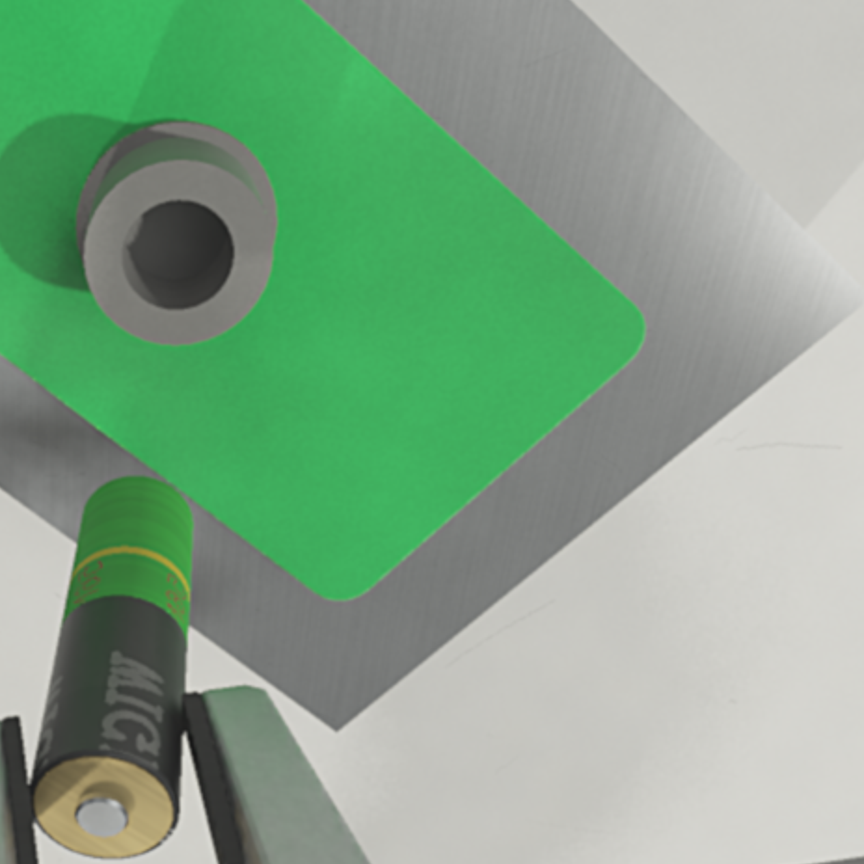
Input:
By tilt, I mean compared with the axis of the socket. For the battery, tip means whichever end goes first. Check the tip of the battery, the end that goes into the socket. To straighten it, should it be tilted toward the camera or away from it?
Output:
Away from it
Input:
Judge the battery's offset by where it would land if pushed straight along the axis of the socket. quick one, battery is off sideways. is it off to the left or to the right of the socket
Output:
to the left
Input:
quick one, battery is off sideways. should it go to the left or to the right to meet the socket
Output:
to the right
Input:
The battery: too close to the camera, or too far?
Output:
Too far
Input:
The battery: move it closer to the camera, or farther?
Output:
Closer
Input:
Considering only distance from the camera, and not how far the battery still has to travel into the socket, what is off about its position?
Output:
It is too far from the camera
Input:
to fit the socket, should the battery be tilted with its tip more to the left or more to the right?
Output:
left
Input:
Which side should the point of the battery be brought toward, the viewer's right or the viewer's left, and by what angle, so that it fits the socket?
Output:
The viewer's left, 3.2°
